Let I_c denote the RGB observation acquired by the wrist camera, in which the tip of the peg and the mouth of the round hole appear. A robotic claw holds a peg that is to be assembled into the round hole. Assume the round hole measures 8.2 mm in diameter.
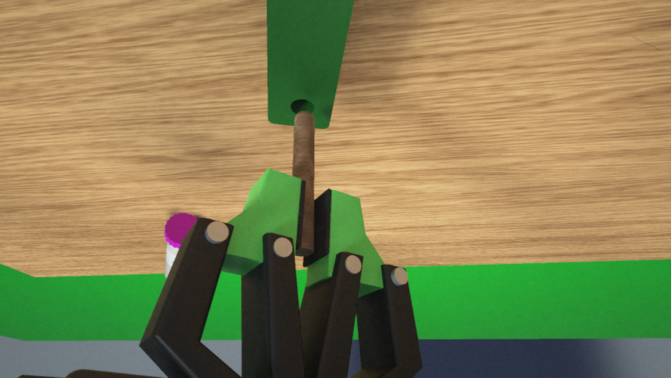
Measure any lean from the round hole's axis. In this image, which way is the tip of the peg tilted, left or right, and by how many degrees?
Left, 2 degrees
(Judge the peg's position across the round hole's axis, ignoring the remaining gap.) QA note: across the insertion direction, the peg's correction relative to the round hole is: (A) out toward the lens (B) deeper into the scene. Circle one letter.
B
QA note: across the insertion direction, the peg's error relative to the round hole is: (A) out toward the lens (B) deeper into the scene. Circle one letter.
A
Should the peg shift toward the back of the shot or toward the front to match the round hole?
Toward the back
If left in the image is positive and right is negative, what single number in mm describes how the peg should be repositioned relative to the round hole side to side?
+1 mm
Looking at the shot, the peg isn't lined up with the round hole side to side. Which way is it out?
Right
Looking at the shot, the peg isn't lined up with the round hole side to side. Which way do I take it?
Left
